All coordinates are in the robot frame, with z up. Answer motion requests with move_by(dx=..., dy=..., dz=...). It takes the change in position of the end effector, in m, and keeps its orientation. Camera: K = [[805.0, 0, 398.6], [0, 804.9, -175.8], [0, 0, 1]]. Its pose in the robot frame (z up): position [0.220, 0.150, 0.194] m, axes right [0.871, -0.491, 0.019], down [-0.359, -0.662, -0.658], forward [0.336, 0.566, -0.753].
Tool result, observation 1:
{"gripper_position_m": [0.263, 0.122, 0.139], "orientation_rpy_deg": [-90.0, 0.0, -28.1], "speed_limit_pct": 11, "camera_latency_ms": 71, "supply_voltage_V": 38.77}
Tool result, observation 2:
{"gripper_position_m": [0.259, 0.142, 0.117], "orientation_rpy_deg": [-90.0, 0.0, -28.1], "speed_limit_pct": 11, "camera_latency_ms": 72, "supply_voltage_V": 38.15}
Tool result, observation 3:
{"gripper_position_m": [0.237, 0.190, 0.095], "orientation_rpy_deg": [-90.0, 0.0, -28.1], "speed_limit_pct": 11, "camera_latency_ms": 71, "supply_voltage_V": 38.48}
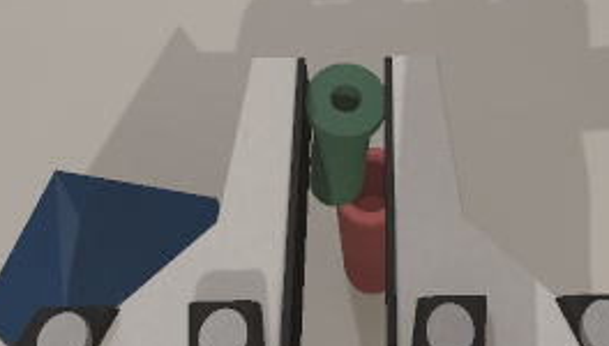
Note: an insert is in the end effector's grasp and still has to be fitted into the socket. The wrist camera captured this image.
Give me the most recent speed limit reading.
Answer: 11%

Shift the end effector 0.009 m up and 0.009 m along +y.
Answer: move_by(dx=0.000, dy=0.009, dz=0.009)

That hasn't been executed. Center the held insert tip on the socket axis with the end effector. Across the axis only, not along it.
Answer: move_by(dx=0.008, dy=0.004, dz=0.000)

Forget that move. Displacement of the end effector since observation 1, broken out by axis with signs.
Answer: [-0.026, 0.068, -0.044]
